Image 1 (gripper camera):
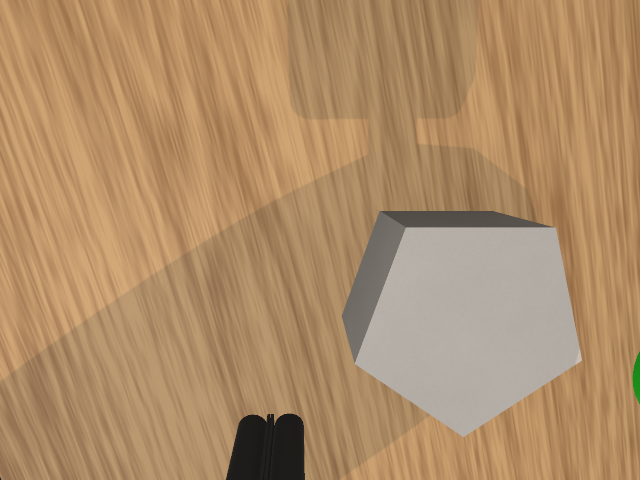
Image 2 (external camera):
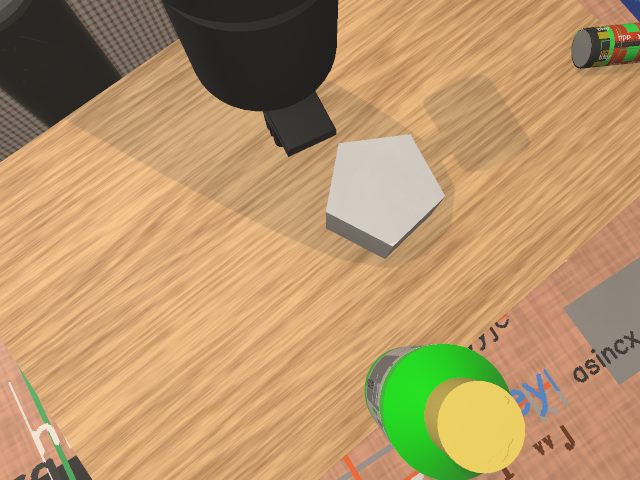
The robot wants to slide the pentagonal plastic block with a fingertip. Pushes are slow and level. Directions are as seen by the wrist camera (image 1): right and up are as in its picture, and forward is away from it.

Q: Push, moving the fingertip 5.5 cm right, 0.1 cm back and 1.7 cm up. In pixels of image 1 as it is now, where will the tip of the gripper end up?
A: [442, 380]

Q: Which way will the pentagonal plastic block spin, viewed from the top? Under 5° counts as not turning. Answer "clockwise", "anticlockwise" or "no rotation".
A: anticlockwise

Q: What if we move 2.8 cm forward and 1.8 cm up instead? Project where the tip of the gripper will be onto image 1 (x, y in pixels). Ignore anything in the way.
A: [279, 353]

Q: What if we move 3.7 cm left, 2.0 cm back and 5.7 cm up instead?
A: [126, 258]
